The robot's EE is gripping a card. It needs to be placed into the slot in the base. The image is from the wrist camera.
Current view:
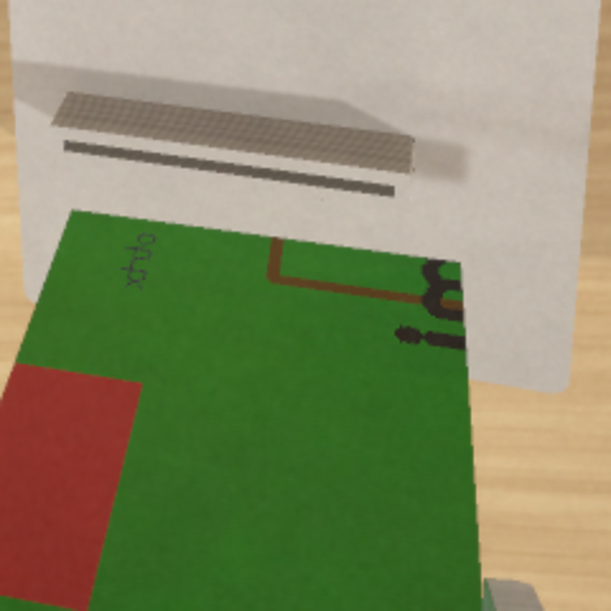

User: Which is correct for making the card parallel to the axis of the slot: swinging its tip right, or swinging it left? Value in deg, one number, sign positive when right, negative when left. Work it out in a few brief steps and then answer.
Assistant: Tip at (260, 236)
50 mm back along its center line: (210, 562)
If it were straight, that would be at (184, 556)
The difference has a component of 26.4 px right
At about 10.07 px/mm, that's 26.4 / 10.07 = 2.6 mm
Its rear end leans asin(2.6 / 50) = 3° that way, so its tip points left
So: 3
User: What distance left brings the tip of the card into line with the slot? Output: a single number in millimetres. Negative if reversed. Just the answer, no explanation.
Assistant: 8.0
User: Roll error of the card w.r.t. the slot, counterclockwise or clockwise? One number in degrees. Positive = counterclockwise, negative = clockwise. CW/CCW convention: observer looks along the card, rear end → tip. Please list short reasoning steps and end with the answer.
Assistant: Across its tip, its midline runs from (81, 212) to (450, 262)
Matched to the slot, that would run from (81, 215) to (450, 258)
So it's rolled about 1° clockwise
So: -1
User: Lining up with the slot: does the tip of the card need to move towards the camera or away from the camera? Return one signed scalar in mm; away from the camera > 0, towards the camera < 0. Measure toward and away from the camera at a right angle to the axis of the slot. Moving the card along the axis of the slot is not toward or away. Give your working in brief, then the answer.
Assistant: Tip at (260, 236), slot at (223, 167)
Gap along the axis ≈ 29.2 mm
Pushed straight in, it lands at (288, 117)
Its miss has a component of 68.8 px towards the camera
Scale that way ≈ 5.23 px/mm
Offset = 68.8 / 5.23 = 13.2 mm
So: 13.2
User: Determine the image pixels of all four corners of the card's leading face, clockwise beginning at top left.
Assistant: (81, 209), (450, 259), (449, 265), (81, 215)
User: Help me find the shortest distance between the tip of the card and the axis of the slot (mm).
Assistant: 15.4 mm
